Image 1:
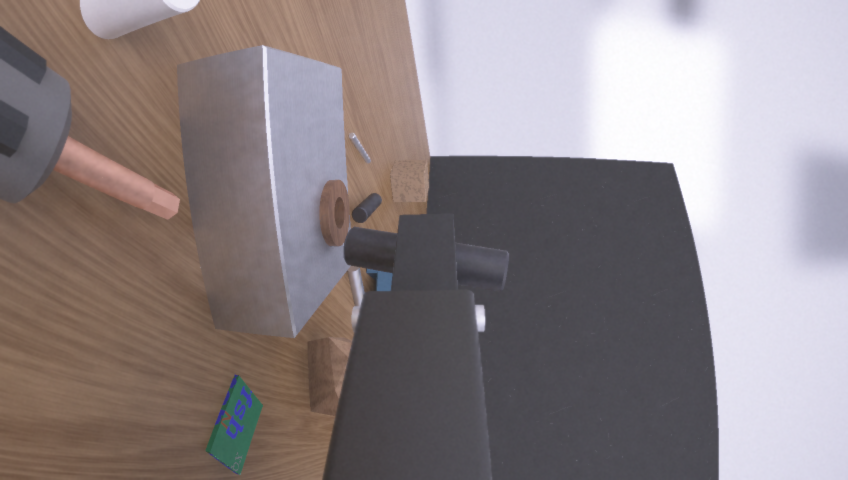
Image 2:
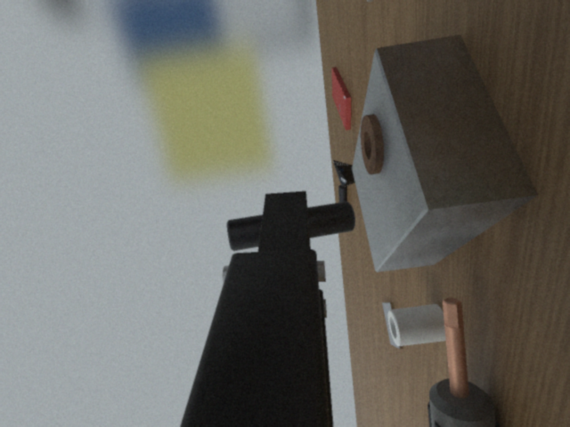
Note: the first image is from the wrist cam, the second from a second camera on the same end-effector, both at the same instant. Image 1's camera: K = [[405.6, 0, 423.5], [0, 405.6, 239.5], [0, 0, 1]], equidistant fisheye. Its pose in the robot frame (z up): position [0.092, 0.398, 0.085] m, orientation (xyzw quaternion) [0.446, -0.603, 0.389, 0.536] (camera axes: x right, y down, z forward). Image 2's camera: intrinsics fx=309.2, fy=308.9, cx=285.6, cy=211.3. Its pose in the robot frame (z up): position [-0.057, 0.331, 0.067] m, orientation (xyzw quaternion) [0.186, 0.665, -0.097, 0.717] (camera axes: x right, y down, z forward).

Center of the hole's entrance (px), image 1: (339, 212)
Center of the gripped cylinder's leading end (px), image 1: (349, 245)
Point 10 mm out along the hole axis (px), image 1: (365, 212)
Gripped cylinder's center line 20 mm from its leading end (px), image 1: (414, 256)
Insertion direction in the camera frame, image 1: [-0.99, -0.01, 0.12]
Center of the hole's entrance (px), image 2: (367, 145)
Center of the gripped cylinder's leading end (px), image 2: (350, 215)
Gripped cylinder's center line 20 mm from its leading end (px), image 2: (299, 224)
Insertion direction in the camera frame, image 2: [0.99, -0.14, -0.05]
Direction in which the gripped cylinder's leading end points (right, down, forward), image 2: [0.98, -0.16, 0.11]
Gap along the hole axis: 13.5 mm
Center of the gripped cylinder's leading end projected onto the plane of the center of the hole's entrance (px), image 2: (386, 211)
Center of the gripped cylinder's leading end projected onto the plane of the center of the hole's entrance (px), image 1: (308, 245)
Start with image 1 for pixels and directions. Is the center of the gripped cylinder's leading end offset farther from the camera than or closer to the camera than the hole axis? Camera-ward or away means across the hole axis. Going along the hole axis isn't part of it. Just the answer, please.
Closer
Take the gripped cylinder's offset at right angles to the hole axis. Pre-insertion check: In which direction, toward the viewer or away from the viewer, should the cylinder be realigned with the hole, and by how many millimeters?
Away from the viewer, 30.1 mm
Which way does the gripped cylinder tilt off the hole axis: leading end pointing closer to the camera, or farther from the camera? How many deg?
2 deg farther
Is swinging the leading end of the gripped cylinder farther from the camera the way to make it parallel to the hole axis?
No
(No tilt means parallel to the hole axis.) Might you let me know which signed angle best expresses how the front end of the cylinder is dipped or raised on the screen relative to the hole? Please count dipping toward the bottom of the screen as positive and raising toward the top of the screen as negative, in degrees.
-8°
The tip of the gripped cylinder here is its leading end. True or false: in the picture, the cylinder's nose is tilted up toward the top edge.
True
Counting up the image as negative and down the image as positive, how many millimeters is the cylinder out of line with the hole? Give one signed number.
+10.9 mm
